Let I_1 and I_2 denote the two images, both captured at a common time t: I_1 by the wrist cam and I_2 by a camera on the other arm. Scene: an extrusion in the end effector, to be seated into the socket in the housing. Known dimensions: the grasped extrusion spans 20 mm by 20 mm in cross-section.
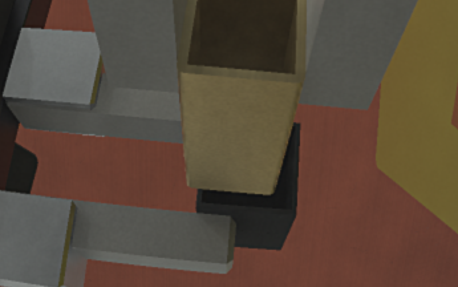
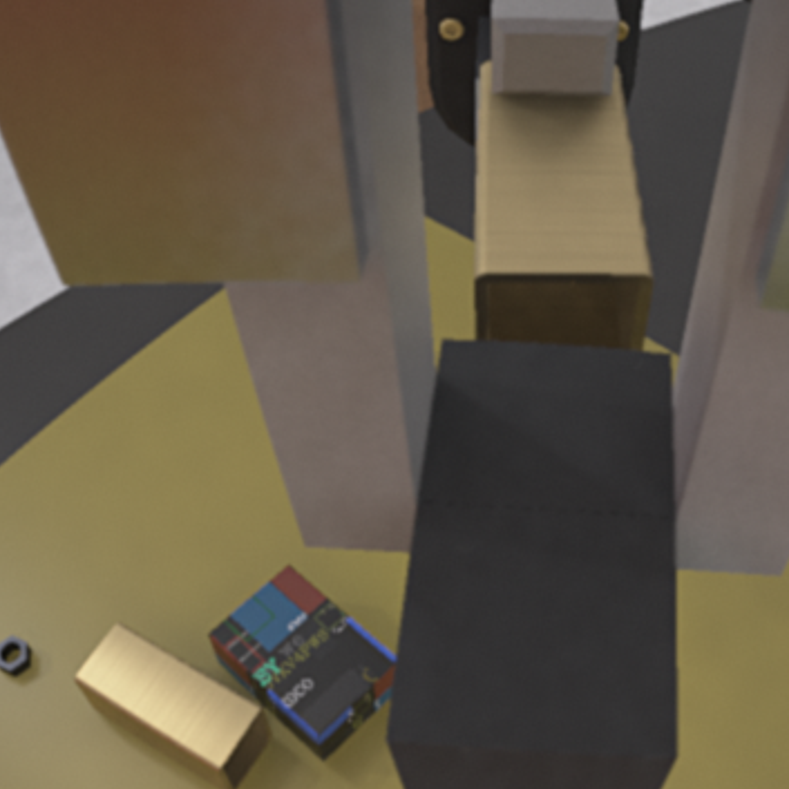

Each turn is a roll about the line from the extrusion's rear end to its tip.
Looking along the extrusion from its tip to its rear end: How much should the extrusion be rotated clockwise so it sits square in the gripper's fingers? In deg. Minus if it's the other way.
0

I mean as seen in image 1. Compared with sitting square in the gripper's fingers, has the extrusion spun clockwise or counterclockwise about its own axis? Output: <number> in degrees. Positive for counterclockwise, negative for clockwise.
0

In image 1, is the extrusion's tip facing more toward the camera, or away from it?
Away

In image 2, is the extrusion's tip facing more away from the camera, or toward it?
Toward
